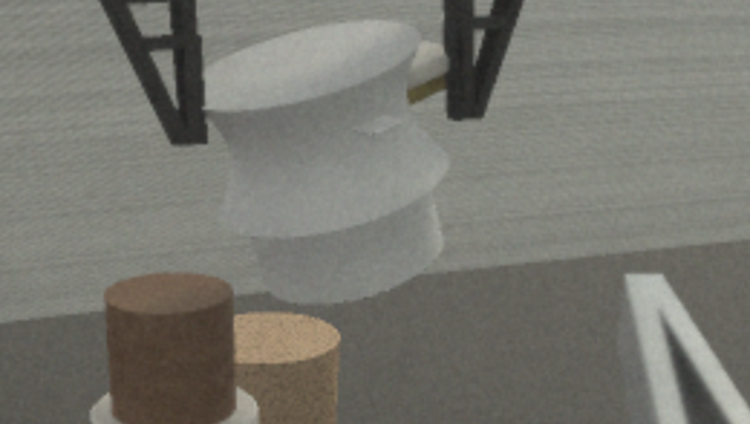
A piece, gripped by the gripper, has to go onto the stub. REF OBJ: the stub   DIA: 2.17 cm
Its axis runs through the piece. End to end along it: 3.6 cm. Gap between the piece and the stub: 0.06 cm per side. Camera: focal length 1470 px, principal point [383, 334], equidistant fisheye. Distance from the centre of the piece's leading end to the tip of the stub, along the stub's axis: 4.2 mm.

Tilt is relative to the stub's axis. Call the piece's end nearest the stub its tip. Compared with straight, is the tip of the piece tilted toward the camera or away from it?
The tip is tilted 7° away from the camera.

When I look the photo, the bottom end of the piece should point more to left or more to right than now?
left

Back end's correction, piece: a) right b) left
a

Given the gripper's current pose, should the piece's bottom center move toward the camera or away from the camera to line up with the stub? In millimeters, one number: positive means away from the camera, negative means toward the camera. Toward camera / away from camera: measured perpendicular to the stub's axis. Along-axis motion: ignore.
-2.3

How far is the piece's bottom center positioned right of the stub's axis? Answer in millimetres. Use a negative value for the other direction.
31.1

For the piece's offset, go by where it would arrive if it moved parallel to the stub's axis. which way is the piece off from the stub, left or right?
right
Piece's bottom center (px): [353, 260]
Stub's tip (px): [168, 292]
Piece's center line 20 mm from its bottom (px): [325, 152]
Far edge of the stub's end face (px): [171, 272]
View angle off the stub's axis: 71°
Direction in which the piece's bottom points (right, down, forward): [0.22, 0.86, 0.46]
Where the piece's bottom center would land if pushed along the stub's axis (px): [353, 284]
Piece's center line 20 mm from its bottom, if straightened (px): [353, 145]
